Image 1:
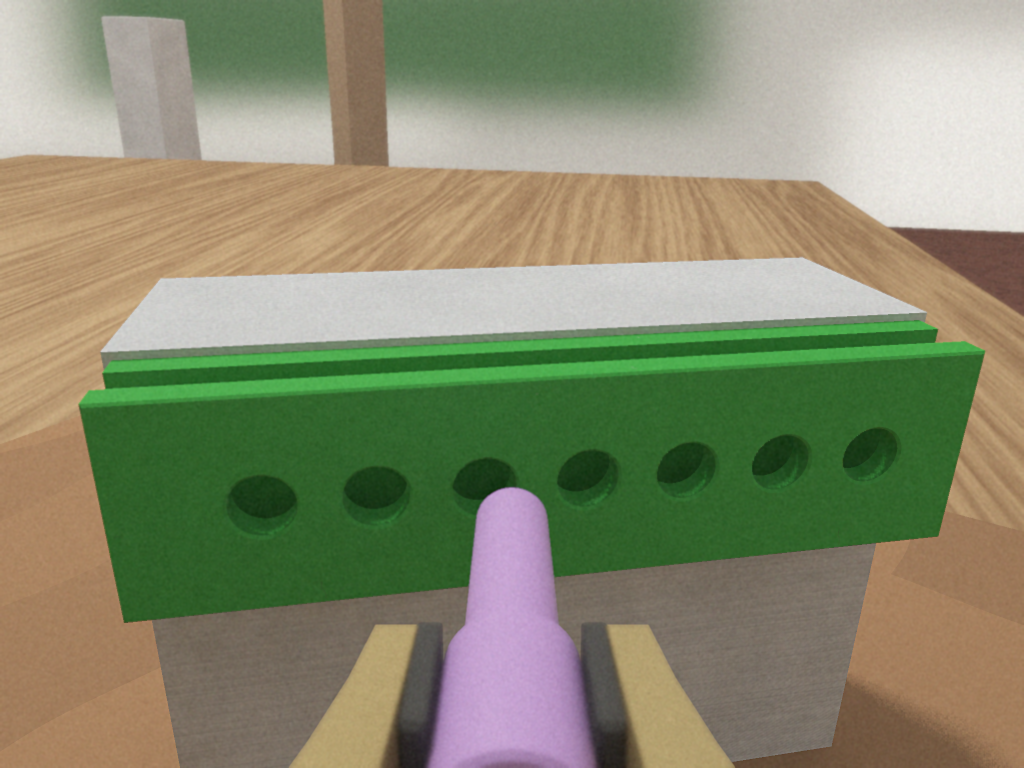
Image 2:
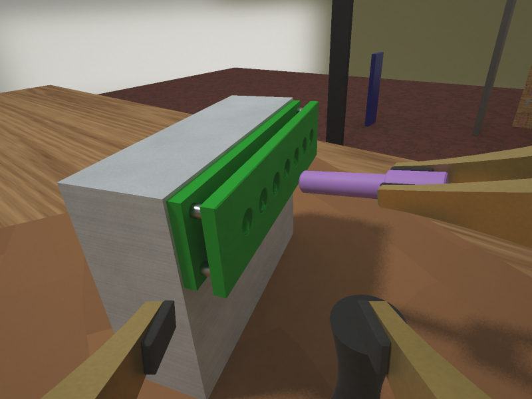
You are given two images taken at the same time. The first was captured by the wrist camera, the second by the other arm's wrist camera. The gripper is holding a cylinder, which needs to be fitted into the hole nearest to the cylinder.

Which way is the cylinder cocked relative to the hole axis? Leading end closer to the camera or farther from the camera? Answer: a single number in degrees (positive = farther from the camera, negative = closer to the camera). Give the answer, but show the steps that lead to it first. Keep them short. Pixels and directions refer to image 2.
If it were straight, the cylinder would be seen about 77° from end-on
It's seen about 63° from end-on
Its rear end leans 77 - 63 = 14° closer to the camera, so its leading end points farther from the camera
Answer: +14
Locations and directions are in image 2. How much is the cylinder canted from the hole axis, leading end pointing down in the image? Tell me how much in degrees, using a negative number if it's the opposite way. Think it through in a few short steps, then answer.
Leading end at (302,181)
30 mm back along its center line: (375,186)
If it were straight, that would be at (378,190)
The difference has a component of 3.7 px up in the image
At about 2.65 px/mm, that's 3.7 / 2.65 = 1.4 mm
Its rear end leans asin(1.4 / 30) = 3° that way, so its leading end points down in the image
Answer: +3
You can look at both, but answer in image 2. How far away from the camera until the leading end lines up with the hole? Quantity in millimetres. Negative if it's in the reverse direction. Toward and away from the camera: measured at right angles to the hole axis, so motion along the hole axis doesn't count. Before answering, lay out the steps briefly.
Image 2: leading end at (302,181), hole at (276,183)
Image 1: leading end at (512,518), hole at (485,488)
Let g be the gap along the axis, d the offset away from image 2's camera, and s the offset downward in image 2
s ≈ -2.2 mm
In image 2 it looks 10.7 mm out along the axis: 0.95 g + 0.3 d = 10.7
In image 1 it looks 2.1 mm across the axis (right is positive): 0.73 d - 0.68 s = 2.1
Solving: g = 11.0 mm, d = 0.8 mm
Answer: -0.8
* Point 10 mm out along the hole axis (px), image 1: (497,525)
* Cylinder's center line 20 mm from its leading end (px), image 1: (512,592)
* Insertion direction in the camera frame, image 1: [-0.19, -0.37, 0.91]
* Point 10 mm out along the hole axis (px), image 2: (299,186)
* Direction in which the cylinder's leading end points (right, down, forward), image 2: [-0.84, -0.09, 0.54]
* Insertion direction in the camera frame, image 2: [-0.94, -0.13, 0.32]
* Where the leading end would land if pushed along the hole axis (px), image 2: (278,178)
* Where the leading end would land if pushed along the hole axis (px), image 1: (497,478)
